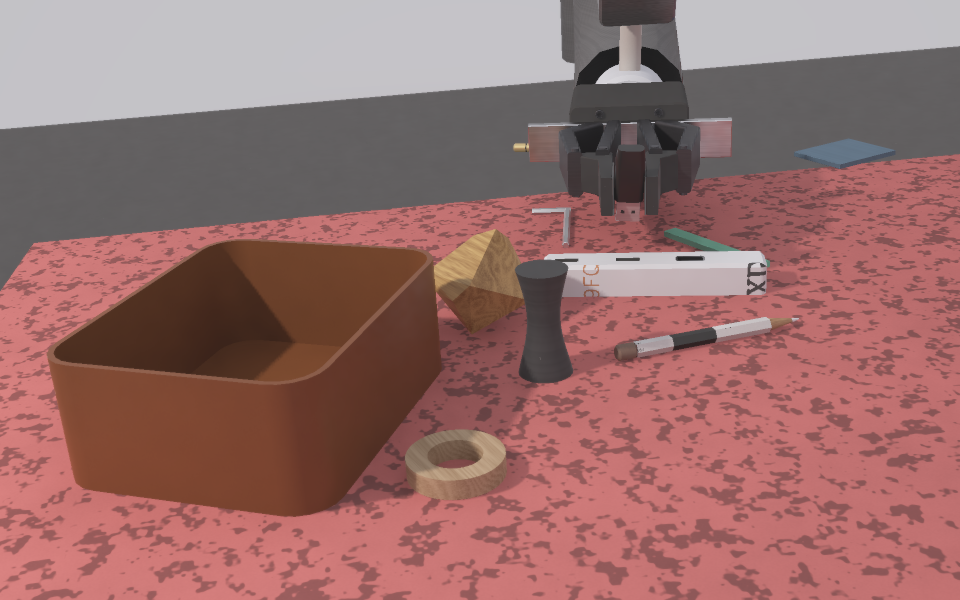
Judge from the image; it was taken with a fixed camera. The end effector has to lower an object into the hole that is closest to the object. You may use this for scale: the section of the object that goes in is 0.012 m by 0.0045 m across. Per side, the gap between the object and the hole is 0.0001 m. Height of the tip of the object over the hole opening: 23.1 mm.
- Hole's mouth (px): (628, 259)
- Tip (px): (627, 219)
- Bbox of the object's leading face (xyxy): [615, 216, 639, 221]
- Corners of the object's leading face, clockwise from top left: (615, 216), (639, 217), (639, 221), (615, 221)
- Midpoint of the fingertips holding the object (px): (629, 196)
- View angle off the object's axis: 57°
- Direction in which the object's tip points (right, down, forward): [0.03, 0.80, 0.60]
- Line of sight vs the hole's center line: 69°
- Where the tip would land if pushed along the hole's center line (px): (627, 261)

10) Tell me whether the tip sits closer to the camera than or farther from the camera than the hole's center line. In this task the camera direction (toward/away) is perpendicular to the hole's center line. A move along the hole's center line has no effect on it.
Closer

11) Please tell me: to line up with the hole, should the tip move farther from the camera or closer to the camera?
Farther

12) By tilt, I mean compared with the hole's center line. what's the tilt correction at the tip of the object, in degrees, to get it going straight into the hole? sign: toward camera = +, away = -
+14°

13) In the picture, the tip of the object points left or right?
left

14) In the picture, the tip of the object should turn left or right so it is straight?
right
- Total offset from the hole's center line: 3 mm
